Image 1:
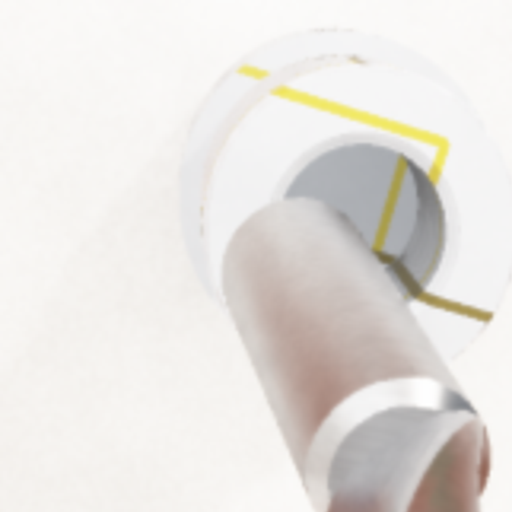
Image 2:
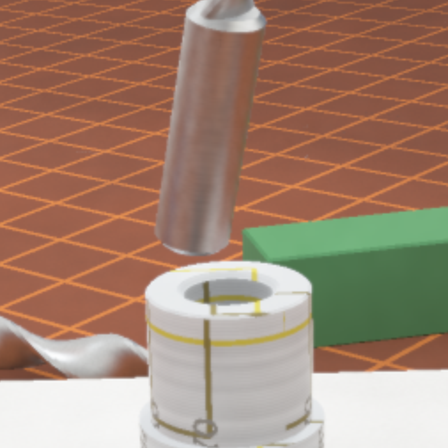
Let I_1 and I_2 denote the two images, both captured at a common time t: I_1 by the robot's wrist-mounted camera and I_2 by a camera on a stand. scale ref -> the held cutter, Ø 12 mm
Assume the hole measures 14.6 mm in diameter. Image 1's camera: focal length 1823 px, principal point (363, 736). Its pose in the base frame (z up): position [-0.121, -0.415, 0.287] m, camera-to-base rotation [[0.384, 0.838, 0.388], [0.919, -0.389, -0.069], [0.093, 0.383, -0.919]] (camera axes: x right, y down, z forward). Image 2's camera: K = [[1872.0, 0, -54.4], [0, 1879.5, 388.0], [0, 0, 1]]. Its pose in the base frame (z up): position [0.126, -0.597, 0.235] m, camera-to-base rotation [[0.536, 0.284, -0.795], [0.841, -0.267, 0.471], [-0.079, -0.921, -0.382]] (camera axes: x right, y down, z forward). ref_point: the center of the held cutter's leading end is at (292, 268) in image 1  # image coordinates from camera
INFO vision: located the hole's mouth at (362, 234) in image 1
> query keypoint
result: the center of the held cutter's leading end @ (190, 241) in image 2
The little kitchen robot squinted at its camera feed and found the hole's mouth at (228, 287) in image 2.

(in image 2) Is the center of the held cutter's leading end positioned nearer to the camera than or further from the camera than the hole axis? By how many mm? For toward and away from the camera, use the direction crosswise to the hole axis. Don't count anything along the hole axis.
Nearer, 3.2 mm

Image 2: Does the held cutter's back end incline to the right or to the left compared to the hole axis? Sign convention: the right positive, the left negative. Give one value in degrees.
10

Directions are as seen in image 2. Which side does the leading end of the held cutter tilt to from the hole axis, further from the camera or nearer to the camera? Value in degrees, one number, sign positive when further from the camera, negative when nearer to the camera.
8

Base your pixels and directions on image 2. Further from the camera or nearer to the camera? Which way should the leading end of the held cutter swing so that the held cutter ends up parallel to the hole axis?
Nearer
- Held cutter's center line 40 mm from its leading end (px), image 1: (407, 483)
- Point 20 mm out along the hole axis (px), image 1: (387, 270)
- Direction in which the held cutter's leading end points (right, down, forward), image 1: [-0.21, -0.54, 0.81]
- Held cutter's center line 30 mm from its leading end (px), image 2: (218, 66)
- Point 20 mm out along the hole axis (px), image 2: (225, 169)
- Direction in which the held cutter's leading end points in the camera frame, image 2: [-0.07, 0.85, 0.53]
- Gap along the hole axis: 9.1 mm
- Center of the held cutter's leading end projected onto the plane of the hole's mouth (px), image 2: (192, 295)
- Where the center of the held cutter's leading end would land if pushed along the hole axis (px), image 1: (286, 252)

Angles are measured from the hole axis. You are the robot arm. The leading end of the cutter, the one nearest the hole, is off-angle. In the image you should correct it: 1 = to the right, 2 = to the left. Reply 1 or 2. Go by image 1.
1

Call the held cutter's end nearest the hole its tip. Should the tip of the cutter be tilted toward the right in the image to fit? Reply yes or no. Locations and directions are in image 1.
yes

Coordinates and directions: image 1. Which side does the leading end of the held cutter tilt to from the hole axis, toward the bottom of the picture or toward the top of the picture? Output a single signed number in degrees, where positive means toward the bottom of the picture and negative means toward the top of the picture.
-11

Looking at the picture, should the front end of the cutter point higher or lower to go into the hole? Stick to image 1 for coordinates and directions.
lower

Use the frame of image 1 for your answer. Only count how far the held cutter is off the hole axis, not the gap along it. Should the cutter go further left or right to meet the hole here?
right
